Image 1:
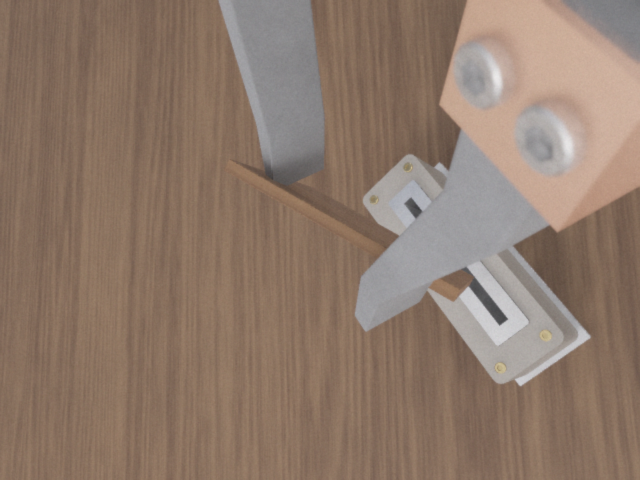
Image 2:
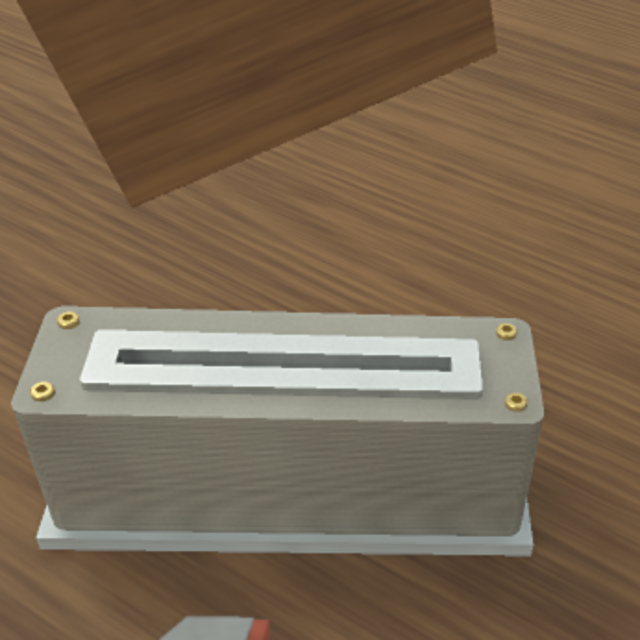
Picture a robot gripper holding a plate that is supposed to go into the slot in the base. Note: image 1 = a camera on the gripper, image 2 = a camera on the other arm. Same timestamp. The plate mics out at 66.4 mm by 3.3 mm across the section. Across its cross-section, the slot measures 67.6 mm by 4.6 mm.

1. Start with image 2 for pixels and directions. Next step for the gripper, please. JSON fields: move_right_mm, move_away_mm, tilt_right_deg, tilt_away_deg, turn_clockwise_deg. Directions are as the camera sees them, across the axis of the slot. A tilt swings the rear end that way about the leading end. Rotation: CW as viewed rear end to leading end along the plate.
{"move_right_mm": -7.2, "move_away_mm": -1.6, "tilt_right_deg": 15, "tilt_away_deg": 7, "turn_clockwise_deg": 21}

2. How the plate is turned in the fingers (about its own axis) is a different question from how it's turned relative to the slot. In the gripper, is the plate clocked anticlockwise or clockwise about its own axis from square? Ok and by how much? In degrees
Anticlockwise, 22.2 deg
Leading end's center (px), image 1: (387,233)
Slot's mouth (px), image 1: (452,257)
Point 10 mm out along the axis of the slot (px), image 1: (444,255)
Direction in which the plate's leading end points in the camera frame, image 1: [0.32, 0.03, 0.95]
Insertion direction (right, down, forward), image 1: [0.55, 0.12, 0.83]
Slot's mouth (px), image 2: (286,360)
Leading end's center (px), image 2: (315,124)
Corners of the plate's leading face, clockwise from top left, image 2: (127,197), (489,44), (497,53), (132,209)
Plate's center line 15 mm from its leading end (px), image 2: (288,43)
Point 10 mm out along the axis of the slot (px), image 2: (283,321)
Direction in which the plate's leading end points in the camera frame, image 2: [0.18, 0.57, 0.80]
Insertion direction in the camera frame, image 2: [-0.05, 0.69, 0.72]
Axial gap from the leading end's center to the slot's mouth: 50 mm
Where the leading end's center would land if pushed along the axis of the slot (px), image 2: (321,353)
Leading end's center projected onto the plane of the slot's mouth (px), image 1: (439,248)

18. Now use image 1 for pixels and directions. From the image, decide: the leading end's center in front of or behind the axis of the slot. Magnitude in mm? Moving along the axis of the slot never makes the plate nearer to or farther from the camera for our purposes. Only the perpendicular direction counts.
Behind, 7 mm
